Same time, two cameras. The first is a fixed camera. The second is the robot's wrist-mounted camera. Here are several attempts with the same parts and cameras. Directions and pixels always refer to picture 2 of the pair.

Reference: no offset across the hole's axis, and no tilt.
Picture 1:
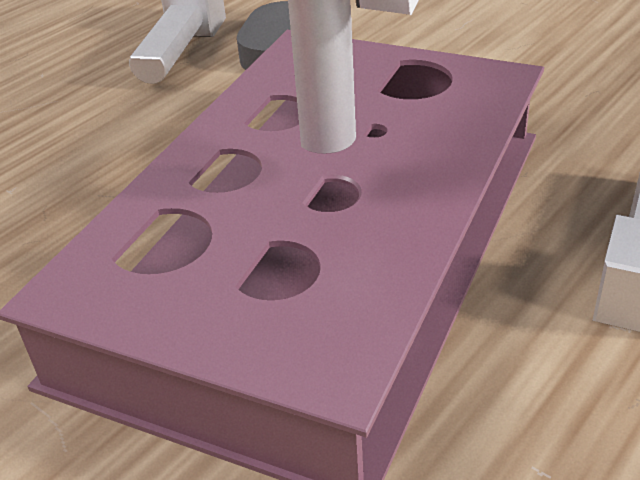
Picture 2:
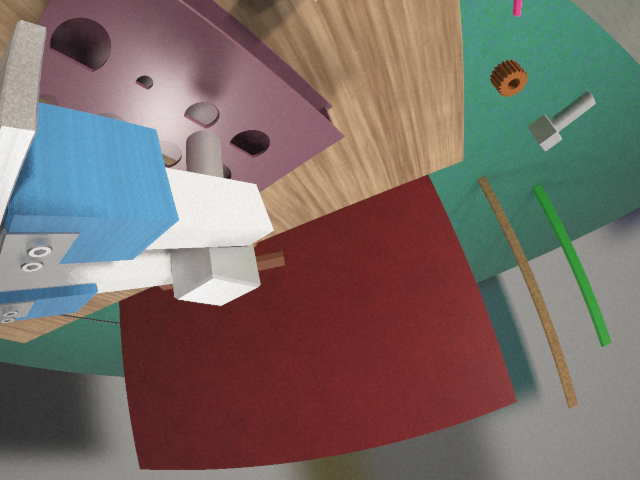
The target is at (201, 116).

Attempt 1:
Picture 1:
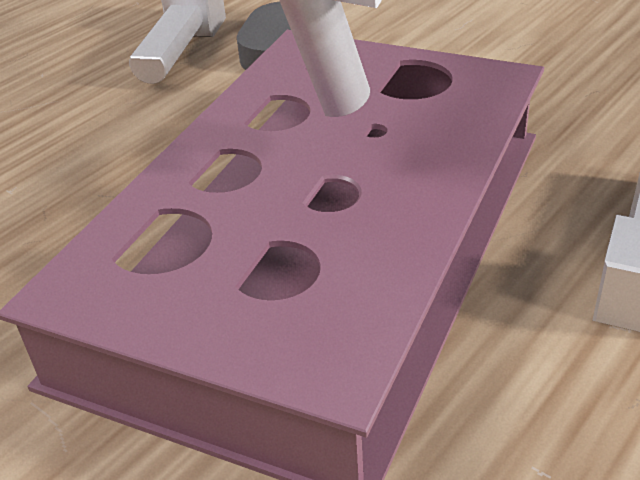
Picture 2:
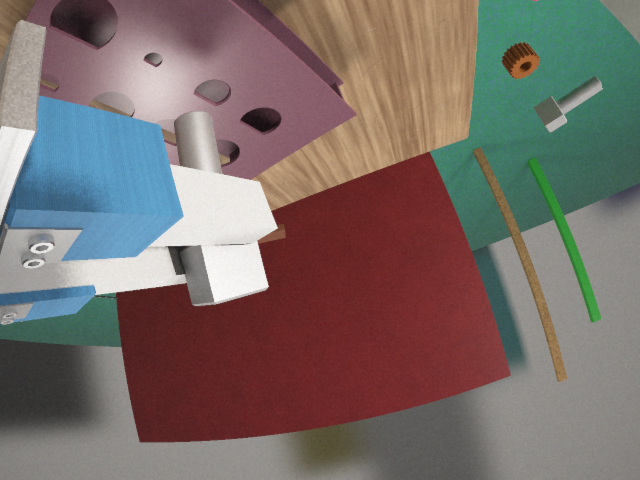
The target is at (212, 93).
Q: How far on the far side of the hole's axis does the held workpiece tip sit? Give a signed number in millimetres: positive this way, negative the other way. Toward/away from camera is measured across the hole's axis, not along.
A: -9.4

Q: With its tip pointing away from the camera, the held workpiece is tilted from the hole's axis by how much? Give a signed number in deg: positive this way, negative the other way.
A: -16
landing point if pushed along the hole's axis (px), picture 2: (191, 82)

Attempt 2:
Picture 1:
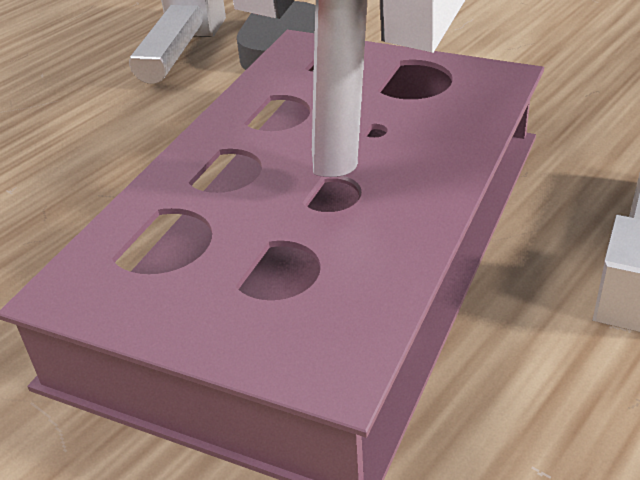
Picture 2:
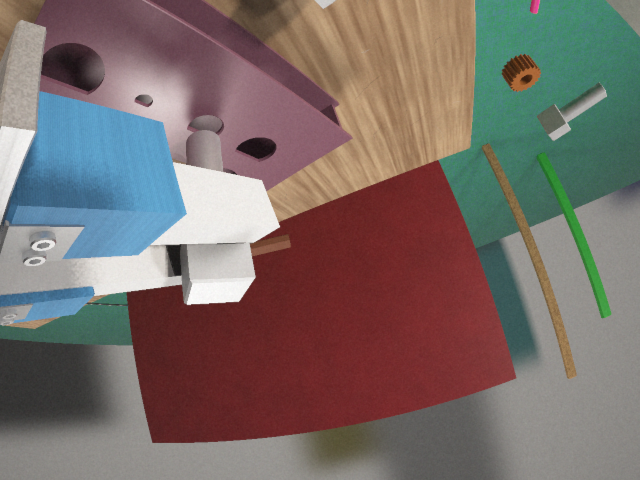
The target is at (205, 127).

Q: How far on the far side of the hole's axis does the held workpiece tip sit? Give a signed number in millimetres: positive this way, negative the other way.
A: -0.8

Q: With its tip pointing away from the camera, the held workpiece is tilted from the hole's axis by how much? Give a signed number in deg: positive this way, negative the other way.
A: 6
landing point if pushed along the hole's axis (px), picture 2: (201, 127)
